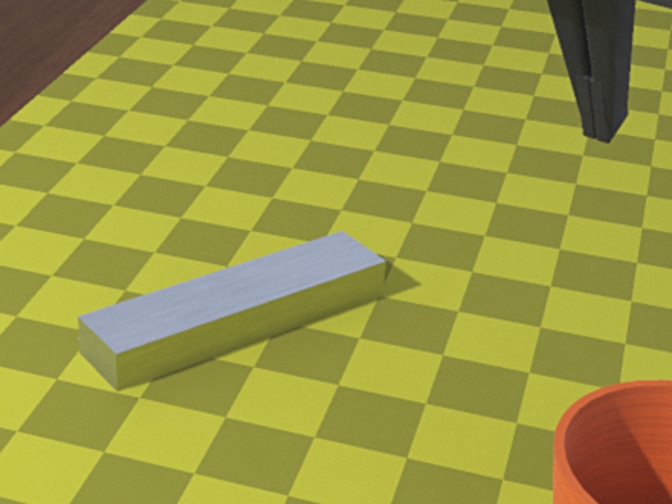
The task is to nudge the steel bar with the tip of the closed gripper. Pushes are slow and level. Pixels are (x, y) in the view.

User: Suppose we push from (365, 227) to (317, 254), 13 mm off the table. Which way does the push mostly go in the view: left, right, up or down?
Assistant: left

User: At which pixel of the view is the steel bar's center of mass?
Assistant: (237, 305)

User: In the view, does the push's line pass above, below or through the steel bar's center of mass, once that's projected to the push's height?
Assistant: Through it

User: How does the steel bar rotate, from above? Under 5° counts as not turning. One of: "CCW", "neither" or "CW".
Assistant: neither
